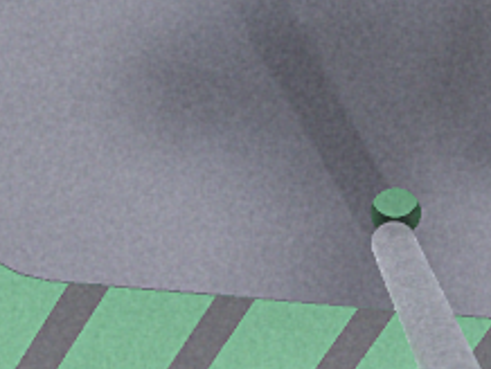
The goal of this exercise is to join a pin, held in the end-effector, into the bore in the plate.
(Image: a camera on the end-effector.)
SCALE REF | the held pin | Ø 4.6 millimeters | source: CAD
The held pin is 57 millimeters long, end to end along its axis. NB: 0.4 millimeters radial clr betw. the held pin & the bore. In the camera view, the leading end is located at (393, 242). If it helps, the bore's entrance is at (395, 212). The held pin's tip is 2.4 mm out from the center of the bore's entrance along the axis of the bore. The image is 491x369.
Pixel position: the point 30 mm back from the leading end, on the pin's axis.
(445, 361)
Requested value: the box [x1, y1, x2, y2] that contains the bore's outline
[370, 188, 421, 236]
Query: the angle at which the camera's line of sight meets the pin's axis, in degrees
21 degrees
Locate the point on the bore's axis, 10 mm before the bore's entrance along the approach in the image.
(397, 241)
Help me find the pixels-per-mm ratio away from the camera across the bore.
9.1
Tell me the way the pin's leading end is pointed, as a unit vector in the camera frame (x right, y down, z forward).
[-0.24, -0.38, 0.89]
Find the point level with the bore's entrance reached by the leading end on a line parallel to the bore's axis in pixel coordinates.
(393, 235)
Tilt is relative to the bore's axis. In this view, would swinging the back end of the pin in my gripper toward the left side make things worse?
No
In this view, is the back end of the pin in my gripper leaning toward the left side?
No
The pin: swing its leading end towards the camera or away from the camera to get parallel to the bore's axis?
Away
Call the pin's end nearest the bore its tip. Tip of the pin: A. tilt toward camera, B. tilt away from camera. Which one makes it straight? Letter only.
B
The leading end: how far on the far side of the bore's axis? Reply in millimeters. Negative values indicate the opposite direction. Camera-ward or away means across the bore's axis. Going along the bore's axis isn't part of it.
+2.5
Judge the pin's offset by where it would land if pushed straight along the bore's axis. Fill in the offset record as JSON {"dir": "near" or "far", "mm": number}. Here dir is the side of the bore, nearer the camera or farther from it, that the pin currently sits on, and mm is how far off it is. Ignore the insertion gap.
{"dir": "far", "mm": 2.5}
